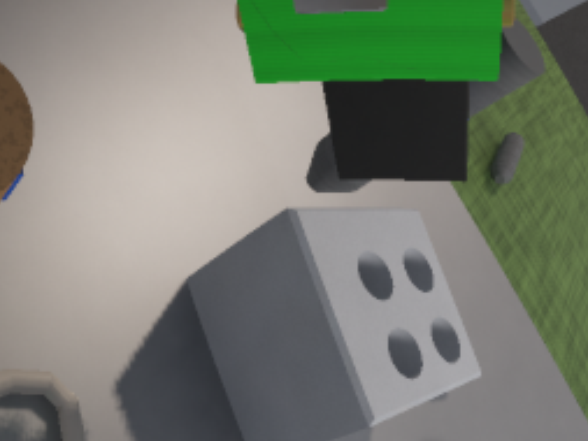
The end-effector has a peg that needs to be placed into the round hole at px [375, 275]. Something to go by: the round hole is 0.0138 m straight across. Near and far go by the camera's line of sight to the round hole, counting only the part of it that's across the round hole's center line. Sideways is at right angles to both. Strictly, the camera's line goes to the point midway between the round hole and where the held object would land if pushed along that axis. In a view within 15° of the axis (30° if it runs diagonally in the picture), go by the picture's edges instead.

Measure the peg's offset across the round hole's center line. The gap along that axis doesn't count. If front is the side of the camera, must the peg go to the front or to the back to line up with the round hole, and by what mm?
To the back, 19.0 mm.

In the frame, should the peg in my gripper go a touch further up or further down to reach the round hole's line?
down

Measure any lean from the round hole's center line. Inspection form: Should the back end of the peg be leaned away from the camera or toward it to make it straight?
The back end should be leaned 5° away from the camera.

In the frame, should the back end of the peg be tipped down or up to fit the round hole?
down
